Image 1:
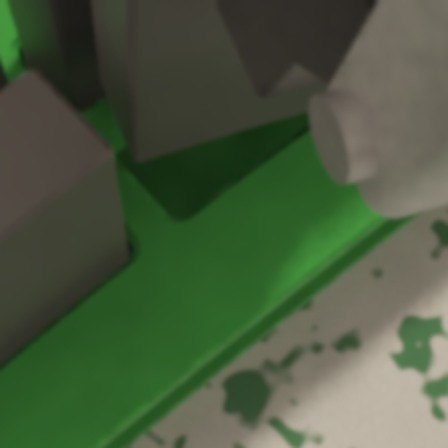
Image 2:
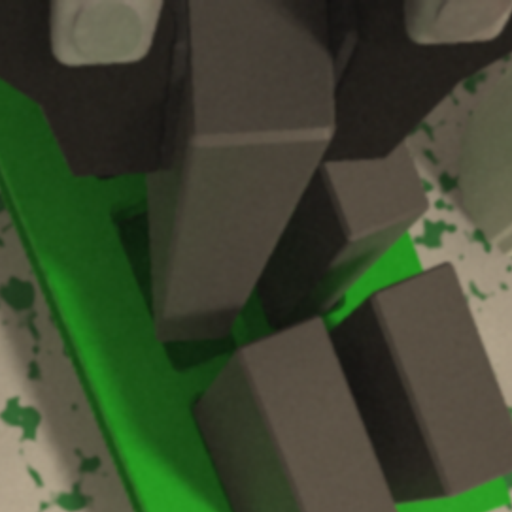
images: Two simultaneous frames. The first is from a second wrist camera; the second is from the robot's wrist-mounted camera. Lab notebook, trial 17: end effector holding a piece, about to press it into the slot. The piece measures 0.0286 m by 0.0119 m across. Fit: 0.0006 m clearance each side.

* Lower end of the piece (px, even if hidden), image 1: [235, 83]
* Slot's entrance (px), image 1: [236, 111]
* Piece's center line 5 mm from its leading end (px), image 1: [240, 64]
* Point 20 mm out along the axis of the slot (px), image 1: [248, 25]
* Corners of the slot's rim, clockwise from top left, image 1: [105, 143], [290, 15], [361, 85], [176, 220]
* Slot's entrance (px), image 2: [180, 276]
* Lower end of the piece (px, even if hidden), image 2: [187, 250]
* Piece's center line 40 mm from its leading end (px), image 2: [237, 28]
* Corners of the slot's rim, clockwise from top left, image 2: [112, 209], [182, 181], [247, 342], [178, 371]
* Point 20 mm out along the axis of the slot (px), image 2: [202, 208]
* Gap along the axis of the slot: 7.6 mm
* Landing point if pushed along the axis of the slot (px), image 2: [179, 273]
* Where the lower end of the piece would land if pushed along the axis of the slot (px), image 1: [231, 112]
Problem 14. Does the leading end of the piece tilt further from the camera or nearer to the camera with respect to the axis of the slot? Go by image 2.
Further
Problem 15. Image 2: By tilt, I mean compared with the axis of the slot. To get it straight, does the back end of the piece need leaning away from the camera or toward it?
Away from the camera
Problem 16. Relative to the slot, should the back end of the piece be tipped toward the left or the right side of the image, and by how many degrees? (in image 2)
Toward the right side, 3 degrees
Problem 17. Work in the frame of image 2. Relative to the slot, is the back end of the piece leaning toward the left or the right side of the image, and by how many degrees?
Toward the left side, 3 degrees
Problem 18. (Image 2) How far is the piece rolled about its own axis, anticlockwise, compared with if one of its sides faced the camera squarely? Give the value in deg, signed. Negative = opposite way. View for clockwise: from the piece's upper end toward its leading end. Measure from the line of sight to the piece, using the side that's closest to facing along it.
16
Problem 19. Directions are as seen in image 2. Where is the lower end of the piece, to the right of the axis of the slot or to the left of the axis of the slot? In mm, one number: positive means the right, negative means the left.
-0.2
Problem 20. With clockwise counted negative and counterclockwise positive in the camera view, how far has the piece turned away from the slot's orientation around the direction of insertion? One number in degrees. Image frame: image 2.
-20°
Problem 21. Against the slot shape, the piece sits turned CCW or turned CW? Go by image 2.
CW
